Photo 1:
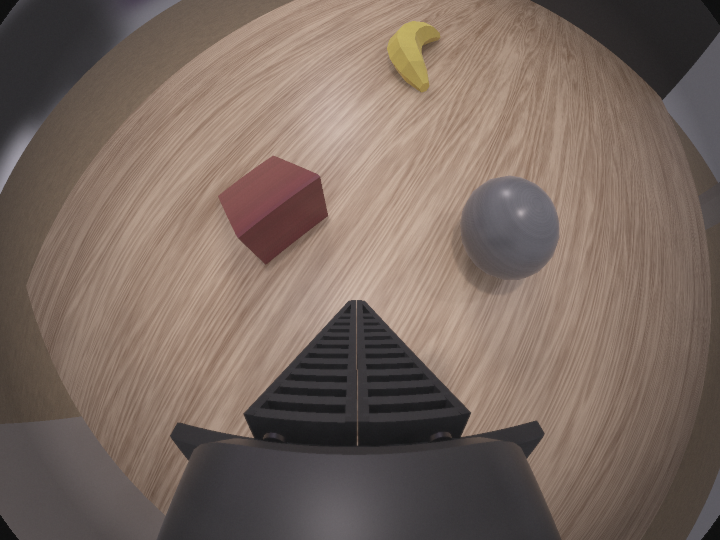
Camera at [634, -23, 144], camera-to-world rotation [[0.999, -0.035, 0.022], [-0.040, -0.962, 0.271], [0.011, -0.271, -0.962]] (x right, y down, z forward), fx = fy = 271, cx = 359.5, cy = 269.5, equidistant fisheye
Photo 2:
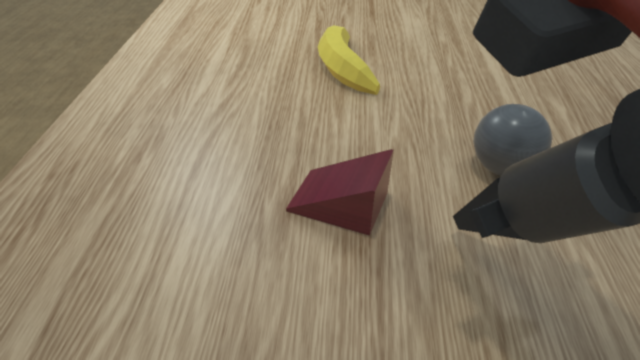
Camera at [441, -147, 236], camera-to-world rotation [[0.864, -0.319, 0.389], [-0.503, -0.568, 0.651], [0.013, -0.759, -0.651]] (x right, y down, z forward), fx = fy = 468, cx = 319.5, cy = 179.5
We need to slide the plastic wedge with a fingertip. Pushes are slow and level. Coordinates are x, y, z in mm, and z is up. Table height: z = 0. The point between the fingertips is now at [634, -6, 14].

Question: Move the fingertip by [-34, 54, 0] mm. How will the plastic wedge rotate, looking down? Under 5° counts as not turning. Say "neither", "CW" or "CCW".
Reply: CCW
